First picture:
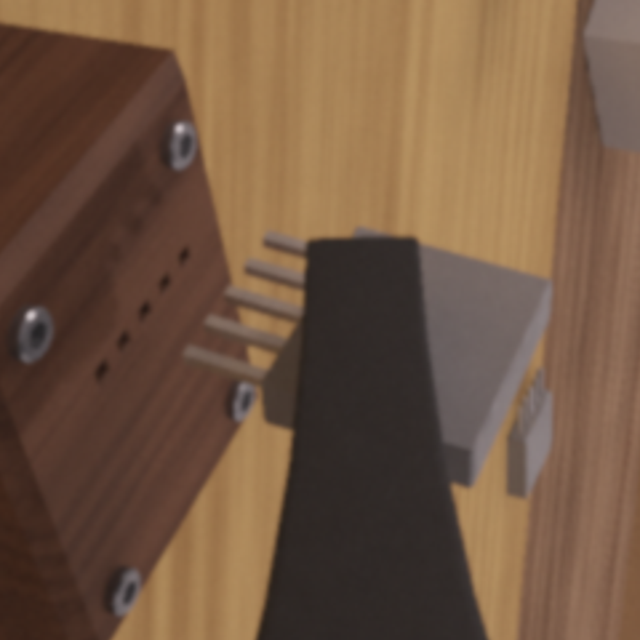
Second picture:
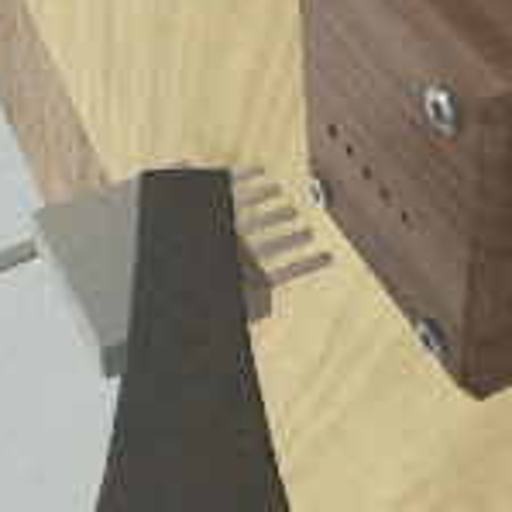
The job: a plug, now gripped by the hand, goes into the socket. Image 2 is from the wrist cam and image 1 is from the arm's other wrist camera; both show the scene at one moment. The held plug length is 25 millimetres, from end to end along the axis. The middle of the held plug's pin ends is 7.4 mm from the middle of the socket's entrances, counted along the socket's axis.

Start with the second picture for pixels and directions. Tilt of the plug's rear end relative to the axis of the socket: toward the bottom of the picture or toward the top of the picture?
up
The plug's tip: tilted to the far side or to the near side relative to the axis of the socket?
far side
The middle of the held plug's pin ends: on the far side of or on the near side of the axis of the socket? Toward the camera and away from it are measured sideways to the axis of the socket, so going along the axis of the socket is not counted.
far side
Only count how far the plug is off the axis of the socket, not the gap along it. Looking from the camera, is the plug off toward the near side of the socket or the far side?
Far side
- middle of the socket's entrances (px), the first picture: [145, 313]
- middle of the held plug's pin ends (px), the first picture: [227, 294]
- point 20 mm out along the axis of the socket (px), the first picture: [366, 362]
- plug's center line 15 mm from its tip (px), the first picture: [399, 345]
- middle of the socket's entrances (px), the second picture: [367, 173]
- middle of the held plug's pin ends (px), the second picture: [295, 210]
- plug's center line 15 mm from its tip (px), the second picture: [159, 259]
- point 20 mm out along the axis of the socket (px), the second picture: [185, 252]
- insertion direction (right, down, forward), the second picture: [0.89, -0.36, 0.27]
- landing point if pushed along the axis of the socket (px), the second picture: [359, 182]
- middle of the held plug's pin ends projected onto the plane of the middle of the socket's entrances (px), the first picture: [147, 276]
